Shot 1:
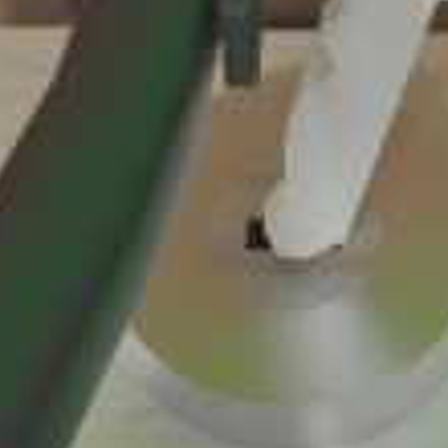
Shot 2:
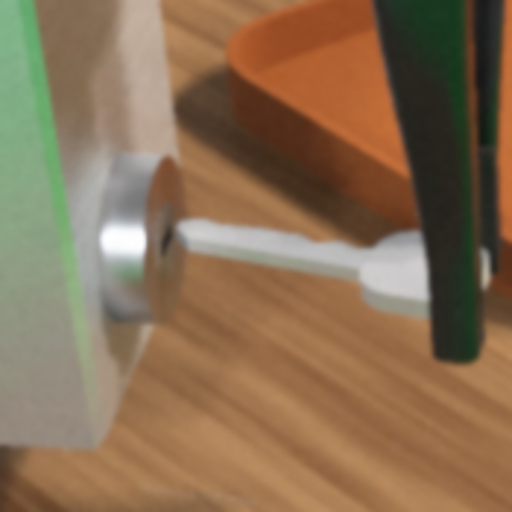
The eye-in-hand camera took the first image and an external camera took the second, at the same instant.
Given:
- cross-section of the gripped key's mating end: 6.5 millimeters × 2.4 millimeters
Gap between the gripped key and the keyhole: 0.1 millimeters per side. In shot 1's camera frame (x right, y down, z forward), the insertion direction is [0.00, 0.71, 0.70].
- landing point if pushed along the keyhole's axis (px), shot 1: [292, 260]

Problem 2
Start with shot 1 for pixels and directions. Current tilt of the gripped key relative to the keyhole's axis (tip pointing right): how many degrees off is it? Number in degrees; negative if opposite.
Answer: -12

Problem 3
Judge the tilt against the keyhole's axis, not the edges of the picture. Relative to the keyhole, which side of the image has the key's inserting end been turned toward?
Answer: Left
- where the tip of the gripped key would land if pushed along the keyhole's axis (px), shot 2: [164, 229]
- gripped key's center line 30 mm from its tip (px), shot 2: [358, 262]
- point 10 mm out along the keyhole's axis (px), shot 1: [289, 154]
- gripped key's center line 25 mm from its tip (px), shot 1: [365, 34]

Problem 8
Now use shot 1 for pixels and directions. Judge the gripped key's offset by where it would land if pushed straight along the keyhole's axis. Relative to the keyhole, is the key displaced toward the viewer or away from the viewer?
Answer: Toward the viewer
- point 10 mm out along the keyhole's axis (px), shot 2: [229, 244]
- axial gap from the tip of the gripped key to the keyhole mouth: 2.4 mm
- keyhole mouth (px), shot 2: [165, 240]

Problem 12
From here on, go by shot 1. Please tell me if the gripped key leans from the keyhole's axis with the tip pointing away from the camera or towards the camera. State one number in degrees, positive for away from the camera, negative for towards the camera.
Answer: 1
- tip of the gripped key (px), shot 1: [291, 242]
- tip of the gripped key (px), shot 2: [179, 230]
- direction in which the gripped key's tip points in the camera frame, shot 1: [-0.22, 0.69, 0.69]
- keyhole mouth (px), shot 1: [293, 234]
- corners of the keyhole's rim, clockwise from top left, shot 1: [247, 217], [341, 219], [340, 251], [245, 249]

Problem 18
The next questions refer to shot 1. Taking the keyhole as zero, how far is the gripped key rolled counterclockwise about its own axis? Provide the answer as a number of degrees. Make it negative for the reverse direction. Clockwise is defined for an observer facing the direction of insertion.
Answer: 0

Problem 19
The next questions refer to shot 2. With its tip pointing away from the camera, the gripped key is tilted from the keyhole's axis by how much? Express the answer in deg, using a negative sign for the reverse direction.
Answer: 11

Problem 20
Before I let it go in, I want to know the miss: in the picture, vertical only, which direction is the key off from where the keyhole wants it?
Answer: Up

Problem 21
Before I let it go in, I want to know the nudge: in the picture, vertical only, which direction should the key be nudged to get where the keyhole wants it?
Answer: Down
